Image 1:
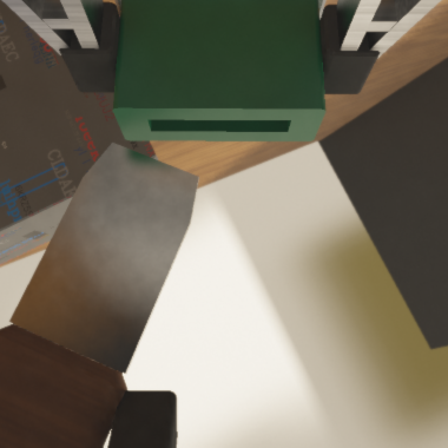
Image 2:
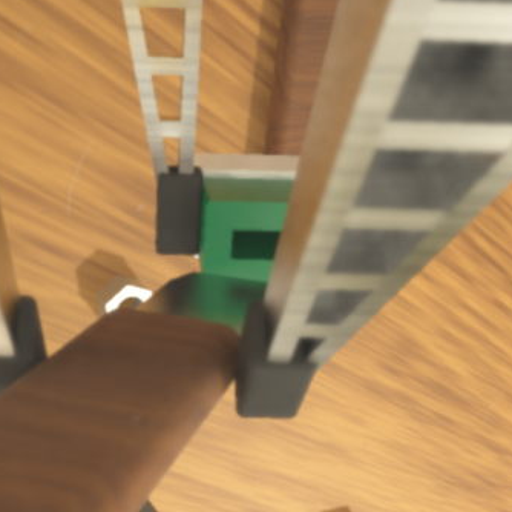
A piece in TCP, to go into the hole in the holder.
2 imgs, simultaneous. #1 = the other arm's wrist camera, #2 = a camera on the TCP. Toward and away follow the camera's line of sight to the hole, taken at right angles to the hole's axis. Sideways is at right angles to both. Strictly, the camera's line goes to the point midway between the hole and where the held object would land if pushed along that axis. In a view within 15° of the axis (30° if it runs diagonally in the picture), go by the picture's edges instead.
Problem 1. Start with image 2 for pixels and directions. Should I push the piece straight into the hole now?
Not yet. Swing the piece's tail end 19° to the right and 11° away from the viewer, pivoting on its leading end. Shift the piece 12.8 mm to the right. Then slide it straight in.
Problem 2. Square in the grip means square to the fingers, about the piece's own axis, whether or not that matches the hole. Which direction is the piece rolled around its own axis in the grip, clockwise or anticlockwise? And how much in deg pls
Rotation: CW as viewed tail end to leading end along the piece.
0°
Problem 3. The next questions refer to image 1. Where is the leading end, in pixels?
(155, 160)
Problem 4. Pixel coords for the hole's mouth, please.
(219, 126)
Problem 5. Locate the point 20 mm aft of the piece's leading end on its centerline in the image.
(106, 265)
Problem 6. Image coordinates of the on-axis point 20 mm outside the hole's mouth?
(218, 241)
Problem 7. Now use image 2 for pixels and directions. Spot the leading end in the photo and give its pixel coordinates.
(235, 279)
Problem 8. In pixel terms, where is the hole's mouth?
(294, 246)
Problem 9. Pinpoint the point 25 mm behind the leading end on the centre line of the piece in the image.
(193, 322)
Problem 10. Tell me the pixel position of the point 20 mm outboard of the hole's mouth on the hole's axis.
(313, 279)
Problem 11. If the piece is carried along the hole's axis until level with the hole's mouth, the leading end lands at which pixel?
(233, 272)
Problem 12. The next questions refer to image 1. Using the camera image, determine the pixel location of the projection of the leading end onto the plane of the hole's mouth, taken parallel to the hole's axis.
(156, 136)
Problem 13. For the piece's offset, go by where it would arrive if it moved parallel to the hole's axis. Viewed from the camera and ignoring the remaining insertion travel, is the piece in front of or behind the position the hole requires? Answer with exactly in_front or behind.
behind
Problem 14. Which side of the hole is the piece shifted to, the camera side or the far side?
The far side, 6.2 mm.
